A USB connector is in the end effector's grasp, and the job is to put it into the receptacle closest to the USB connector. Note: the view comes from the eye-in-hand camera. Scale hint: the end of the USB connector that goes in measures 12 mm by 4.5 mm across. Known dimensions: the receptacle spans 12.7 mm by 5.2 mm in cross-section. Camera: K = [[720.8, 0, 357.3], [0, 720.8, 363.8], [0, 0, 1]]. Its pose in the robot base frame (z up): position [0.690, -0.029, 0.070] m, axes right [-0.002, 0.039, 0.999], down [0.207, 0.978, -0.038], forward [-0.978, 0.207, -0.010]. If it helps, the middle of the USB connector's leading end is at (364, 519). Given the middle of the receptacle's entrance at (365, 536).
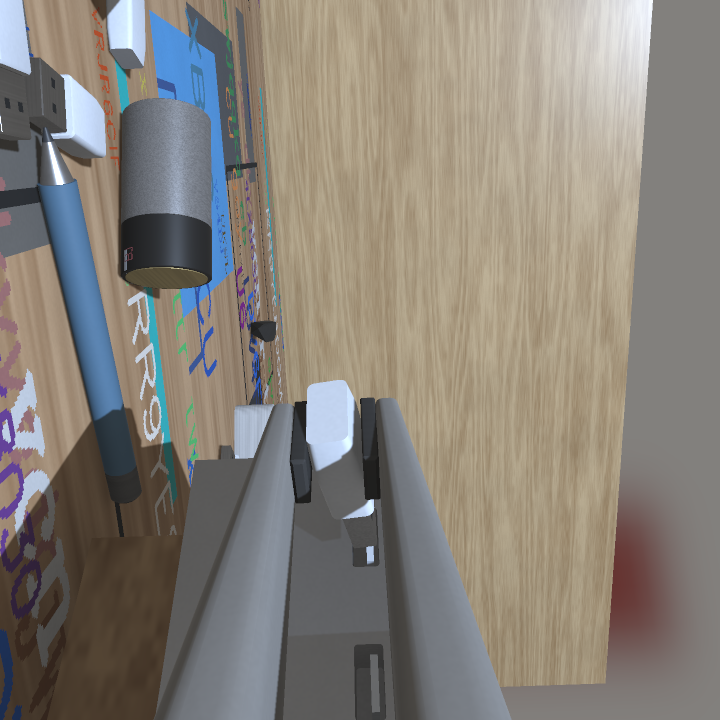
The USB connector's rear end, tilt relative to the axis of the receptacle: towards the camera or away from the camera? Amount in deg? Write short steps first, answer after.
Tip at (364, 519)
30 mm back along its center line: (331, 423)
If it were straight, that would be at (359, 424)
The difference has a component of 3.4 px away from the camera
At about 5.0 px/mm, that's 3.4 / 5.0 = 0.7 mm
Its rear end leans asin(0.7 / 30) = 1° that way, so its tip points towards the camera
Answer: away, 1°
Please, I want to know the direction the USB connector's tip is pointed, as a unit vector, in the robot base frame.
[-0.57, 0.81, 0.15]
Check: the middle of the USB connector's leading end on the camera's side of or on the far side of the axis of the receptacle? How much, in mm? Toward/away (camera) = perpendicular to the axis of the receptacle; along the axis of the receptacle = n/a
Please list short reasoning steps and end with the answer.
Tip at (364, 519), receptacle at (365, 536)
Gap along the axis ≈ 6.6 mm
Pushed straight in, it lands at (365, 536)
Its miss has a component of 0.6 px away from the camera
Scale that way ≈ 4.58 px/mm
Offset = 0.6 / 4.58 = 0.1 mm
Answer: far side, 0.1 mm
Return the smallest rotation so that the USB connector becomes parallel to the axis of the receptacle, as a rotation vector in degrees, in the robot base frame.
[-7, -5, 1]
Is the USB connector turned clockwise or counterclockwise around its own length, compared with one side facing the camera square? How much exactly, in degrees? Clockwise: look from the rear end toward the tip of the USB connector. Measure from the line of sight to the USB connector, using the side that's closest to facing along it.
clockwise, 14°
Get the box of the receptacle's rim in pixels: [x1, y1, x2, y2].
[351, 508, 379, 567]
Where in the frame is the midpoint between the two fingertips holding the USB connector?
(336, 419)
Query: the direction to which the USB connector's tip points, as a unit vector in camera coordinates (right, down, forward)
[0.18, 0.67, 0.72]
